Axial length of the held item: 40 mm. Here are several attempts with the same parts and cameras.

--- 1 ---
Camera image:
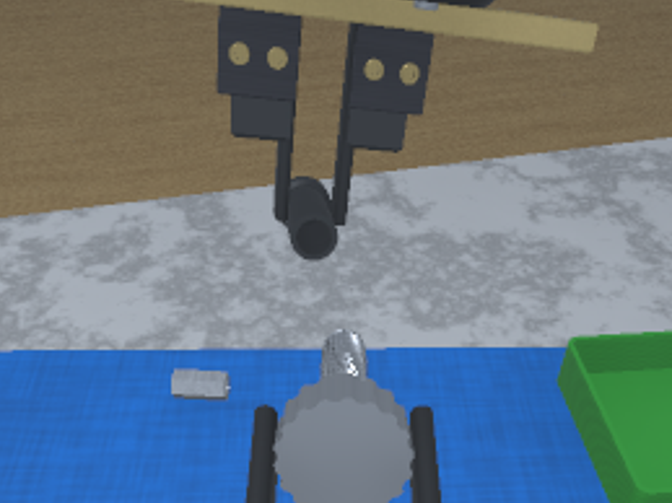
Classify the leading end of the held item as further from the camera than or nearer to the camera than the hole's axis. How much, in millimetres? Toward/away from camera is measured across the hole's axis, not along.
Further, 4.2 mm
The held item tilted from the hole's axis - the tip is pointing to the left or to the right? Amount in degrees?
Right, 7 degrees
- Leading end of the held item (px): (344, 348)
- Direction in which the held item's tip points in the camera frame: [-0.02, -0.47, 0.88]

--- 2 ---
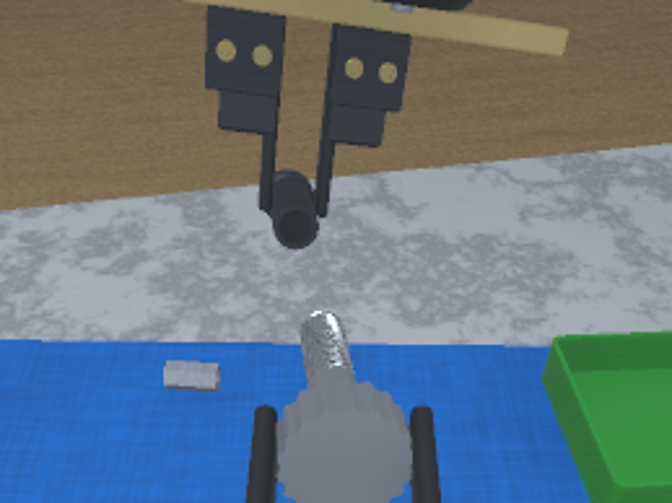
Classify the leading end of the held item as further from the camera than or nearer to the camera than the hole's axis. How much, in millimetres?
Nearer, 0.1 mm
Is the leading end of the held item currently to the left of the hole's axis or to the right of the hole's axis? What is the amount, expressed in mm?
Left, 0.1 mm
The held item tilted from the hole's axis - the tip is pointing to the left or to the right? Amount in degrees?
Right, 2 degrees
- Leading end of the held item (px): (321, 329)
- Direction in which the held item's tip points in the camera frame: [-0.13, -0.57, 0.81]
